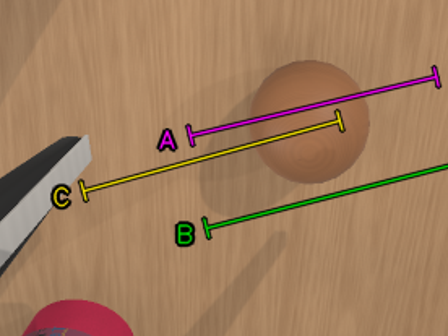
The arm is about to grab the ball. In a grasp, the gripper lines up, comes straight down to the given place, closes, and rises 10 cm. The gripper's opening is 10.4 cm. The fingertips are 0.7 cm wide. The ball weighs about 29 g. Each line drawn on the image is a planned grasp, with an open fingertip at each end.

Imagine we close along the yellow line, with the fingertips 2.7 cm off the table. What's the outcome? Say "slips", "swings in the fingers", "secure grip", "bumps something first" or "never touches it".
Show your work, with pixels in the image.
Open fingertips: (83, 191) and (339, 120)
Way in: a finger hits the ball at (342, 140).
Answer: bumps something first
